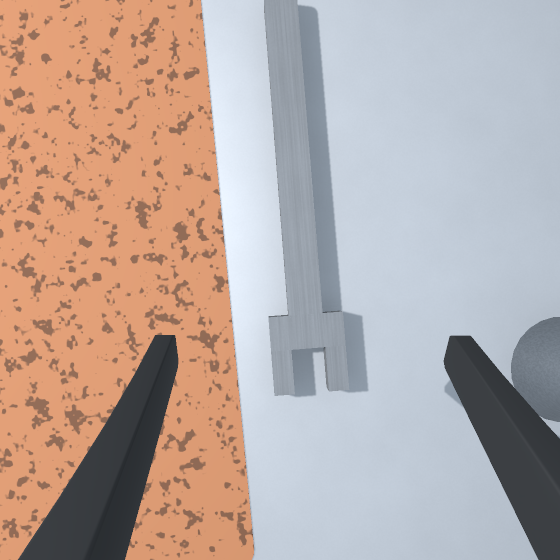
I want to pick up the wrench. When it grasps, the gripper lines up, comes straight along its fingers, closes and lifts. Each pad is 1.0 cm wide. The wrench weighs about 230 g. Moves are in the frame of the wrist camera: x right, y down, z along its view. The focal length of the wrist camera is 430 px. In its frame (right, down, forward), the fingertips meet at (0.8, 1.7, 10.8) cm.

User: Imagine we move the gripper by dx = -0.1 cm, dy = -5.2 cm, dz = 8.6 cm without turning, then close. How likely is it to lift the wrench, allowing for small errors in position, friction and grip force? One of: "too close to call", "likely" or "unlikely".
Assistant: too close to call

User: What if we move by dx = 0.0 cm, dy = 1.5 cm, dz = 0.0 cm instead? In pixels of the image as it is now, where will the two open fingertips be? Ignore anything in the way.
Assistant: (177, 406) and (446, 406)

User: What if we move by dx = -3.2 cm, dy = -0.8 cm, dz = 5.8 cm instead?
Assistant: (130, 304) and (306, 304)

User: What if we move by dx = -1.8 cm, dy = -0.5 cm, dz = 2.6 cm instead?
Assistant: (140, 320) and (358, 320)
